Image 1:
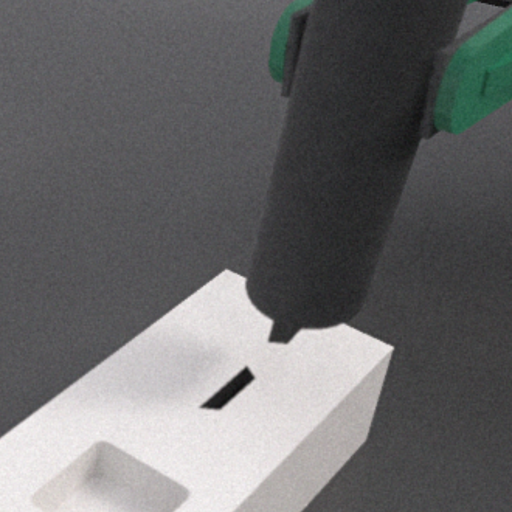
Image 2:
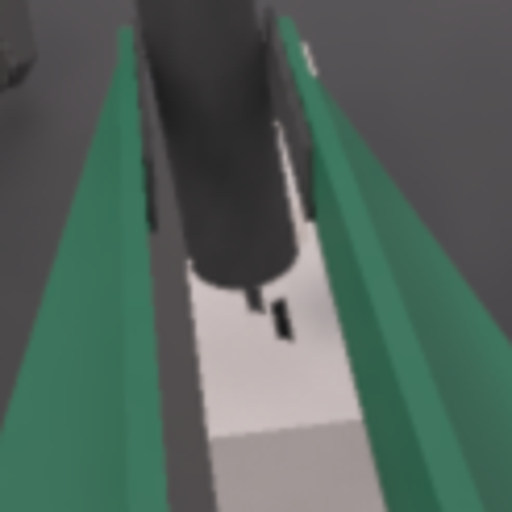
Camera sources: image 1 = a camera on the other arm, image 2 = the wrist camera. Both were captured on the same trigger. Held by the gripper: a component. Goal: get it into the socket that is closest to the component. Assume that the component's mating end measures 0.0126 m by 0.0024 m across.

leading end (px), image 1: (295, 325)
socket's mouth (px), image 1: (230, 390)
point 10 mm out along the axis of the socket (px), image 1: (240, 335)
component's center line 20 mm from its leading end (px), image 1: (329, 207)
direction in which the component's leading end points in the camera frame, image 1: [-0.11, 0.72, 0.69]
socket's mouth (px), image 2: (281, 319)
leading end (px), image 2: (251, 294)
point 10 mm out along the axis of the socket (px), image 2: (275, 264)
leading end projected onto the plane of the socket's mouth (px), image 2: (257, 351)
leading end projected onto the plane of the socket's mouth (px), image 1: (283, 379)

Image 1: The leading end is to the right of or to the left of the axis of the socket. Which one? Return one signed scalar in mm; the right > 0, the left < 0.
7.2

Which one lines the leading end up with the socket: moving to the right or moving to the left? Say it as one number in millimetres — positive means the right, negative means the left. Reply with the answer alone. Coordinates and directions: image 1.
-7.2

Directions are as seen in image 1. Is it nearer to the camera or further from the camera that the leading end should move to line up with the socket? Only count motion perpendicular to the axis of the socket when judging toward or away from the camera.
nearer

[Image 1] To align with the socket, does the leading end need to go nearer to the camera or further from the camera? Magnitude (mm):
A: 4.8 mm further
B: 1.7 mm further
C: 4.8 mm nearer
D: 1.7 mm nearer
C

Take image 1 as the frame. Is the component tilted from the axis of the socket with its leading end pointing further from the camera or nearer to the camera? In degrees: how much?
3° further

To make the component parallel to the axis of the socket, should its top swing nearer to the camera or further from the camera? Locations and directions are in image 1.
further

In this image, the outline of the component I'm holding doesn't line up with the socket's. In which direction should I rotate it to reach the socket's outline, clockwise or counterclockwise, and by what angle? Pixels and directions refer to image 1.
Clockwise, 4°.
